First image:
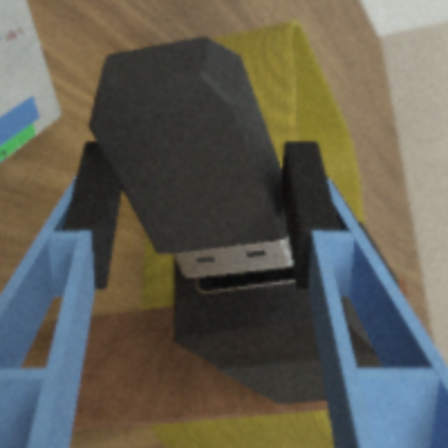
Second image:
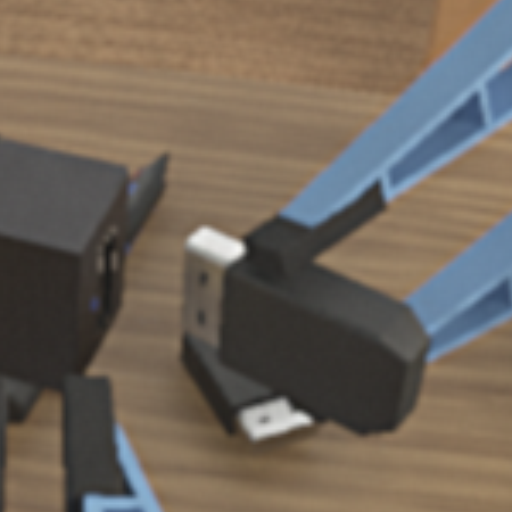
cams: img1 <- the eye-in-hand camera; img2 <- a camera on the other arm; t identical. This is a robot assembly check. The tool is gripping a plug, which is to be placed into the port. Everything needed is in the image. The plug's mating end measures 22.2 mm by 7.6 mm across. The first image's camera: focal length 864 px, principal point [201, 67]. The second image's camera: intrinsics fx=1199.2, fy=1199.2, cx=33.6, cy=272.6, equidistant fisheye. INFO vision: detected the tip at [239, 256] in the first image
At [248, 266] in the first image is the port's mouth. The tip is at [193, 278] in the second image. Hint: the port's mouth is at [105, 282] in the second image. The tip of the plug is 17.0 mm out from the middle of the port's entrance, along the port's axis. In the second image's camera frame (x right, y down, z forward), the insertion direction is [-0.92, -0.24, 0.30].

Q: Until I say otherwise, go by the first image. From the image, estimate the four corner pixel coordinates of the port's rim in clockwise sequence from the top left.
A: [197, 255], [299, 240], [302, 278], [198, 292]

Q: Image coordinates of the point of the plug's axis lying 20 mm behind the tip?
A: [208, 188]

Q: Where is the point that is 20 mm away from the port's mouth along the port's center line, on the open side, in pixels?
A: [215, 236]

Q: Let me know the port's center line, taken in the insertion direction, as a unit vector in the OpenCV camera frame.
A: [0.36, 0.47, 0.81]

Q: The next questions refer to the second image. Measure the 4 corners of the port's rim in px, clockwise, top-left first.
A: [114, 226], [110, 312], [96, 337], [100, 250]

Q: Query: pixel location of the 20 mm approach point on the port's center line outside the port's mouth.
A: [200, 307]

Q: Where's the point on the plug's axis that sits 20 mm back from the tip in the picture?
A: [277, 319]

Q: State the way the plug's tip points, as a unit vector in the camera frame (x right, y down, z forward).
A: [-0.74, -0.39, 0.55]

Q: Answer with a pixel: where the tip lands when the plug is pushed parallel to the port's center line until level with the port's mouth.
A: [112, 258]

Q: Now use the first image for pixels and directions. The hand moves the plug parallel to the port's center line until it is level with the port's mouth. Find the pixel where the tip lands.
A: [265, 280]

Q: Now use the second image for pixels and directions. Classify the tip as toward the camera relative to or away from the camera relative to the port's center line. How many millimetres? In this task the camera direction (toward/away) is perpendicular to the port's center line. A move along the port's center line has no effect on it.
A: away, 0.3 mm

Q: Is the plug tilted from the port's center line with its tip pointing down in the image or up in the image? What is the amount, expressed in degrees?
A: up, 10.5°

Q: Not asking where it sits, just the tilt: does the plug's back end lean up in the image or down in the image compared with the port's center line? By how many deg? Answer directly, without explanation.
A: down, 10.5°

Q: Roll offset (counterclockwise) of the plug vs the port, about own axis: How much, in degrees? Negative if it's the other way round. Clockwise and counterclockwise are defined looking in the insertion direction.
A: 0.0

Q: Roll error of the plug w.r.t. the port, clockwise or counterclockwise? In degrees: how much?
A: 0.0°

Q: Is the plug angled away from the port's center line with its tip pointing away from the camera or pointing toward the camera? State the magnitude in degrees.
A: away, 16.8°

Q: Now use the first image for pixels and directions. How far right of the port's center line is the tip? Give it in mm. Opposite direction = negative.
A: 3.7

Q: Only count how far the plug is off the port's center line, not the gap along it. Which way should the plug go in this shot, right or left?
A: It should go left.
